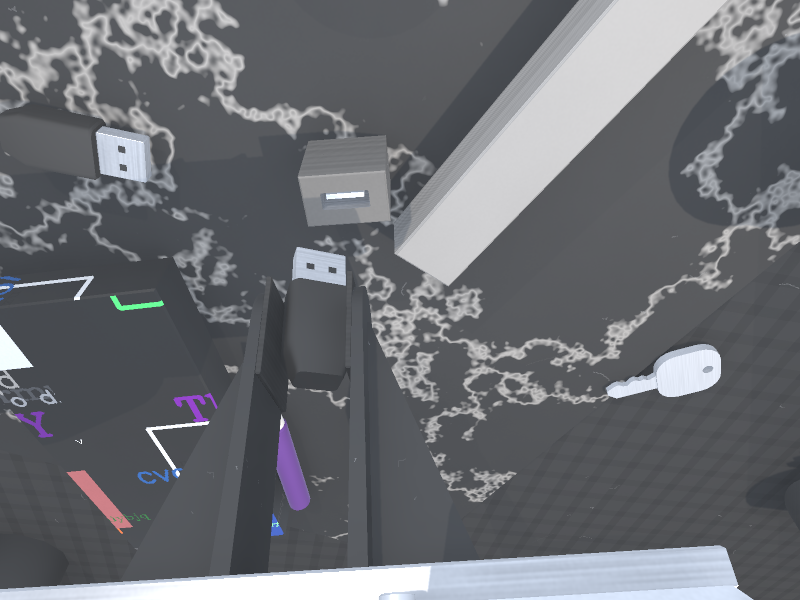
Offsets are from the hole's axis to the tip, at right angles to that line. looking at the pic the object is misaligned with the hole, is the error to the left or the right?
to the left
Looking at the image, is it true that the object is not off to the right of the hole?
Yes
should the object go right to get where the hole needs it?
yes
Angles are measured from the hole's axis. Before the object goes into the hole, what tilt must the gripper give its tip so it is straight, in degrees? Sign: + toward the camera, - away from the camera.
-12°
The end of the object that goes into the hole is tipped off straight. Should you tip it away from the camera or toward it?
away
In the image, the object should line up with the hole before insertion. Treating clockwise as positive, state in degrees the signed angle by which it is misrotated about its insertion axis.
+24°
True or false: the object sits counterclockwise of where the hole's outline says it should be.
False.
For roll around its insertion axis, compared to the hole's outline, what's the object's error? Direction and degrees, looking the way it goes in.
Clockwise 24°
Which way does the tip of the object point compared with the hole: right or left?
Left
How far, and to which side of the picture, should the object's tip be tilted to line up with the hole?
7° to the right
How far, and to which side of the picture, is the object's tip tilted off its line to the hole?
7° to the left
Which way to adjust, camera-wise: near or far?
Near.
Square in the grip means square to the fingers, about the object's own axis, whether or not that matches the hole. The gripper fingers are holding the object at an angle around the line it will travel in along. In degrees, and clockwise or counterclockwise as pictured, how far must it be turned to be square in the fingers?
25 degrees, counterclockwise
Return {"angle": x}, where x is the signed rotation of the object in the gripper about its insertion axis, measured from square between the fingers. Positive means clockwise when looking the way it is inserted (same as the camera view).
{"angle": 25}
